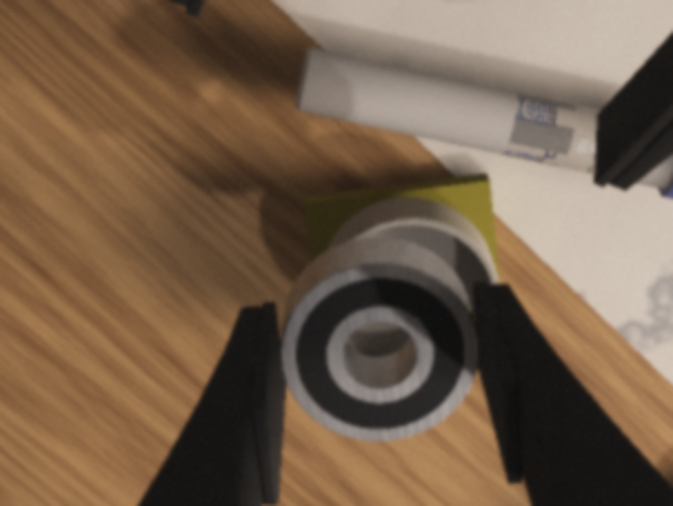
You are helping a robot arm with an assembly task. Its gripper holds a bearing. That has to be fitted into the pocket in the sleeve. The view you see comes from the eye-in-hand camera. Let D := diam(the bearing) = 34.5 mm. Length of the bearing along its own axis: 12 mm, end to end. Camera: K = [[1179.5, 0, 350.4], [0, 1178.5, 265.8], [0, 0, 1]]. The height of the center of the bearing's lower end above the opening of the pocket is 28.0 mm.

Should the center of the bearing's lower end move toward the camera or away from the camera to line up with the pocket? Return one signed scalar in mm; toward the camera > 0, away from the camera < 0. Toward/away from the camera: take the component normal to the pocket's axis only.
-7

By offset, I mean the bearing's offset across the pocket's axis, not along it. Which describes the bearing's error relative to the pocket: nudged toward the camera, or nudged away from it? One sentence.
It's nudged toward the camera.

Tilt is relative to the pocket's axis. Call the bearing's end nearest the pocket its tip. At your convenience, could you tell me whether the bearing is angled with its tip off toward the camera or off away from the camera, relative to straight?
Toward

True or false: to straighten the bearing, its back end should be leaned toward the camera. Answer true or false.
true

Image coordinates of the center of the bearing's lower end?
(377, 325)

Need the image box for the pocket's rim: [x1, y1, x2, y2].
[325, 224, 495, 383]

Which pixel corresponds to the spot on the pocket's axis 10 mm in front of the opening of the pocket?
(411, 323)

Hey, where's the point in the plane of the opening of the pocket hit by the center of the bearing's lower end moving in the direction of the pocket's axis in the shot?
(376, 275)
